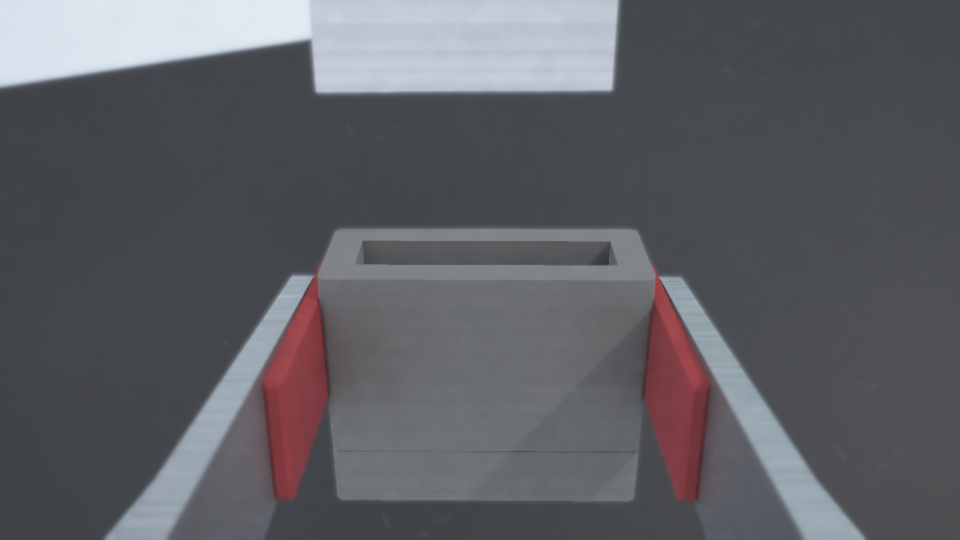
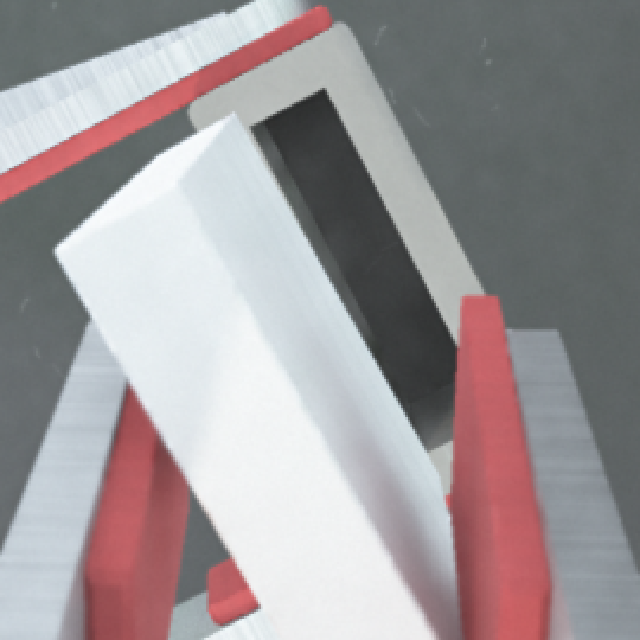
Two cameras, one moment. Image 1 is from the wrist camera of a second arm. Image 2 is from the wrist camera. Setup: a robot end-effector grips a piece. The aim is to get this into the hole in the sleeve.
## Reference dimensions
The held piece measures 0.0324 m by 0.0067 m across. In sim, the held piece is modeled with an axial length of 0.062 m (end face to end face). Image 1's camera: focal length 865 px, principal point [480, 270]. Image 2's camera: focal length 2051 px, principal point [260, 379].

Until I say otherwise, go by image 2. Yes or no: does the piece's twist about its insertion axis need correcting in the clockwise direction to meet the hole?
Yes
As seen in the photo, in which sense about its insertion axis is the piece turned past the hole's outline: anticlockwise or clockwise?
anticlockwise
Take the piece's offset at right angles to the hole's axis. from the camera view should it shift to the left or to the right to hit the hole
to the right
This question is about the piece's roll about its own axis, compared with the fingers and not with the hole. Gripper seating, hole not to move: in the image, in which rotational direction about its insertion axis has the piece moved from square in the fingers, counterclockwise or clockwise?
Counterclockwise
